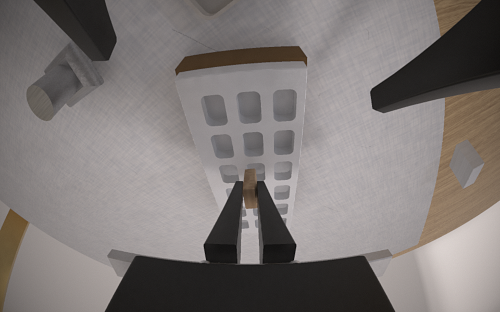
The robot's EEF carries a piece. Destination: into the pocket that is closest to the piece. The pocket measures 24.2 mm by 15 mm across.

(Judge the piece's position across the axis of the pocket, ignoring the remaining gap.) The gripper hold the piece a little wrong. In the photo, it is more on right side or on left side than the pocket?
Left side

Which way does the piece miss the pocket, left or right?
left

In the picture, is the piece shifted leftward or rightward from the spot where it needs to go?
It's shifted leftward.

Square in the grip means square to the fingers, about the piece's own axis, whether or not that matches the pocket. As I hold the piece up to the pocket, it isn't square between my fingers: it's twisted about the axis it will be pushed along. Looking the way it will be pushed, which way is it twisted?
Counterclockwise

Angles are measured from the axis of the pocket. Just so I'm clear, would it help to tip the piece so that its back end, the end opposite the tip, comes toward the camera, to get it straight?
No

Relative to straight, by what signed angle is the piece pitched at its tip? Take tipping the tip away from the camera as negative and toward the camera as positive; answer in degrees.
-19°

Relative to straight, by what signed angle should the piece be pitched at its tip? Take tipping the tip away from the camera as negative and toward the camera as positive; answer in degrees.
+19°
